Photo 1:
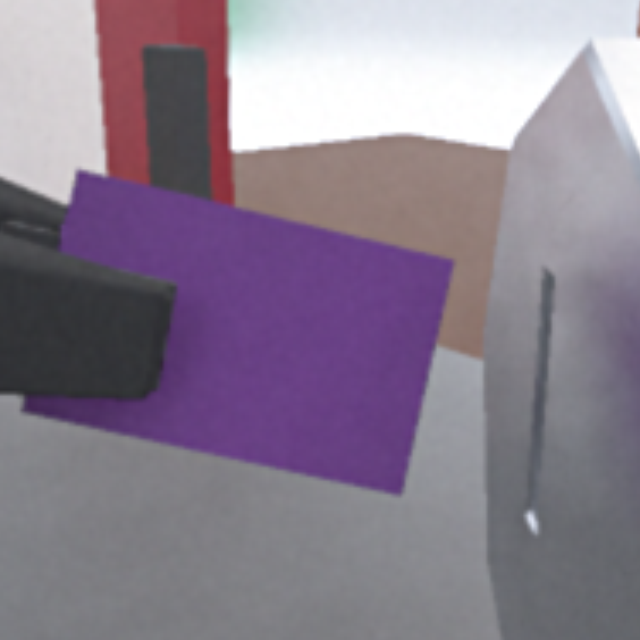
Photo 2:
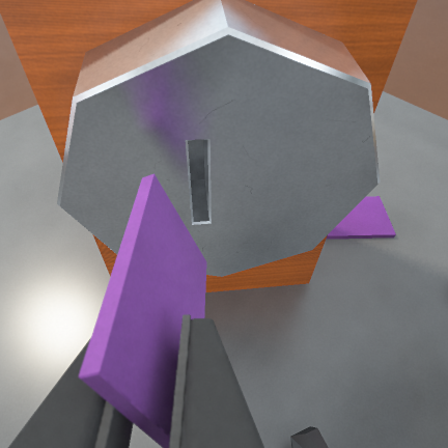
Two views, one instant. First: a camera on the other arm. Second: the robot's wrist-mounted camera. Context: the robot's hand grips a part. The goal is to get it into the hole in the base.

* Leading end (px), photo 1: (427, 378)
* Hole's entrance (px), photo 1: (539, 403)
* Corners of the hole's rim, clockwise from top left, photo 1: (543, 270), (553, 280), (534, 529), (526, 511)
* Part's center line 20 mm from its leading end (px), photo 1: (270, 342)
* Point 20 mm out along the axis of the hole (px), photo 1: (375, 406)
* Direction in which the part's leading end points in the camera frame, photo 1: [0.97, 0.22, 0.10]
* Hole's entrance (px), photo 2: (199, 187)
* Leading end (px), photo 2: (177, 223)
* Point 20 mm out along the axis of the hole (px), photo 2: (205, 246)
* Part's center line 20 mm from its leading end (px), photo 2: (168, 284)
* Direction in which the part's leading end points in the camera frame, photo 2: [0.00, -0.59, 0.81]
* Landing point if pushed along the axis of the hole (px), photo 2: (176, 185)
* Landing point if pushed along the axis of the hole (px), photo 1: (528, 377)
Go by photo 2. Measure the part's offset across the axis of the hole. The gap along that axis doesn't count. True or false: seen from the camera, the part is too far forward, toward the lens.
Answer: True
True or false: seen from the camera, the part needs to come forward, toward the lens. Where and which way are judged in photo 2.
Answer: False
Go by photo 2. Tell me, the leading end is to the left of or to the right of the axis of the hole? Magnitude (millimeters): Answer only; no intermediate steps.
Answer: 6 mm left
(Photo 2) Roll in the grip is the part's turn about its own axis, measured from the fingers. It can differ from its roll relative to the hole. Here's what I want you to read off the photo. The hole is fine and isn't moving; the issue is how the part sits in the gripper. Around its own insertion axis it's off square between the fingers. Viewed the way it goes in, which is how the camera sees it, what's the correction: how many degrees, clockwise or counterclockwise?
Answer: 22 degrees clockwise
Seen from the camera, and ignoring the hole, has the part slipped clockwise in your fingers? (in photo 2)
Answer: No
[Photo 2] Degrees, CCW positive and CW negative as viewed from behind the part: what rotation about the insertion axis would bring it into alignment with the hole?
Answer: -22°
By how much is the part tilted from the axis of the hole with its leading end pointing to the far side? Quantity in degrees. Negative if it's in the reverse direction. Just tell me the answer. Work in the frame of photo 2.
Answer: 13
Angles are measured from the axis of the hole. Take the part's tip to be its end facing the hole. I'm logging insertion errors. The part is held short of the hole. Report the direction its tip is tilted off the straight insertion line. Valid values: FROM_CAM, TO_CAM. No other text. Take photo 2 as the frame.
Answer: FROM_CAM
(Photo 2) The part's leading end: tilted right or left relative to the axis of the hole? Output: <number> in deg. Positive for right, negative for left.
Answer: 6
